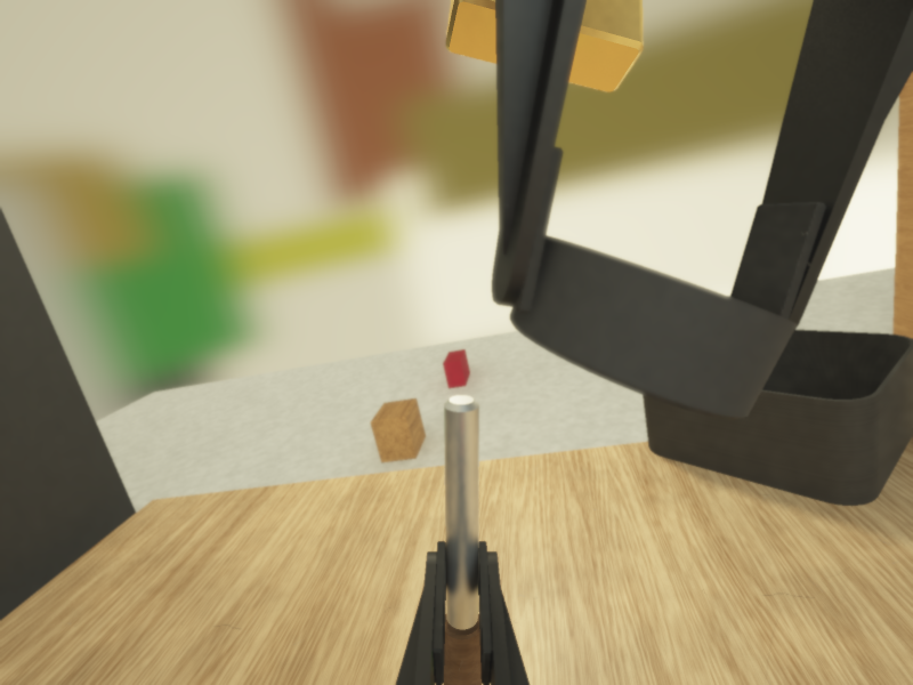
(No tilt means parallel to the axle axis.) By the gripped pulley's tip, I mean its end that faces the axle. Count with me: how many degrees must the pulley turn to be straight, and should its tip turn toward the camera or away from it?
4 degrees, away from the camera.
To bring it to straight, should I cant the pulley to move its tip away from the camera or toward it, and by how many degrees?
Tip away from the camera, 4°
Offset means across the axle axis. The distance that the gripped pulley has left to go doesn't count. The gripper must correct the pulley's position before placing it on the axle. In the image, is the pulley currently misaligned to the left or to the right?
To the right
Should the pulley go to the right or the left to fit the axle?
It should go to the left.
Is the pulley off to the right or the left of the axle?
It's off to the right.
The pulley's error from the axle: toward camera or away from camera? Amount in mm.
Toward camera, 9.9 mm.
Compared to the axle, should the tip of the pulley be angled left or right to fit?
Right.
